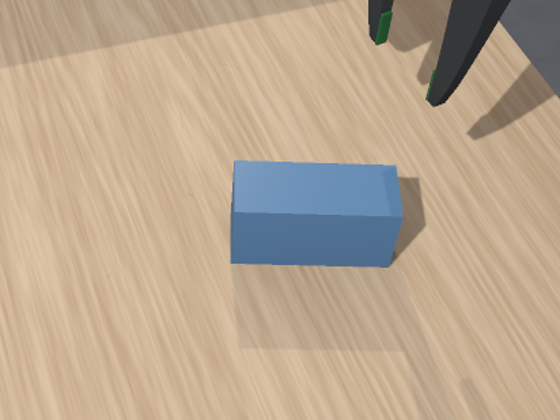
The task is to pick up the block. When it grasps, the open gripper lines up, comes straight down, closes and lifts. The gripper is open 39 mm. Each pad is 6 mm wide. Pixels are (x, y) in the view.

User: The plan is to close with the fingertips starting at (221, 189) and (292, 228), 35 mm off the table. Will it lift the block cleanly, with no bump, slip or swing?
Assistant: No
